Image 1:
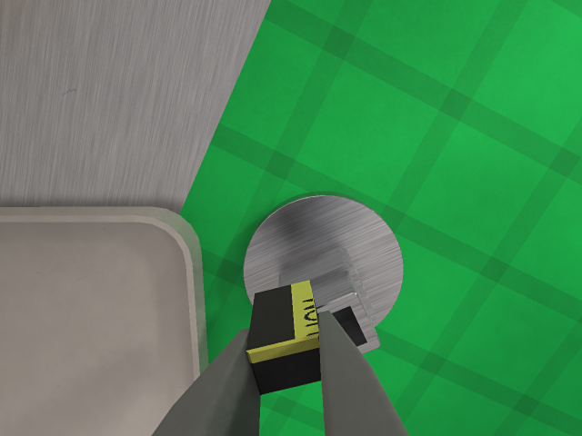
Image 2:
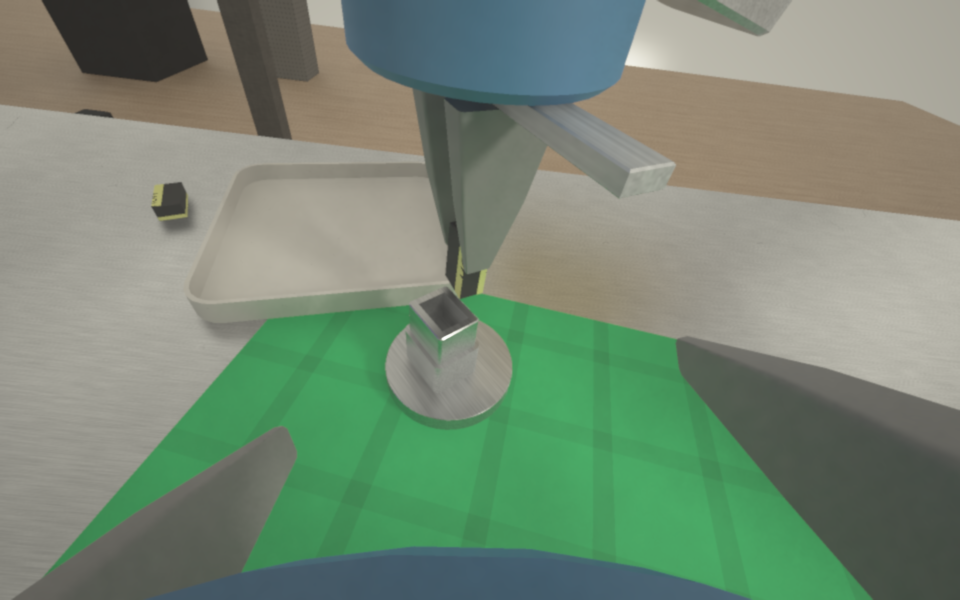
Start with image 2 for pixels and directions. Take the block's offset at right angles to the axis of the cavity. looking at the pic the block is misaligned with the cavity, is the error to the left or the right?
to the right

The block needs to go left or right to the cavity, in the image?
Left

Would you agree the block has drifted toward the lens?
No

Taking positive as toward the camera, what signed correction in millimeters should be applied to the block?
+16 mm

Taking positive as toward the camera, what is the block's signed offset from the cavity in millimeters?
-16 mm

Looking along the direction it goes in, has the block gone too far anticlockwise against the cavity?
No

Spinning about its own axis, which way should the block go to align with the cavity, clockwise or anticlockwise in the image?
It should go anticlockwise.
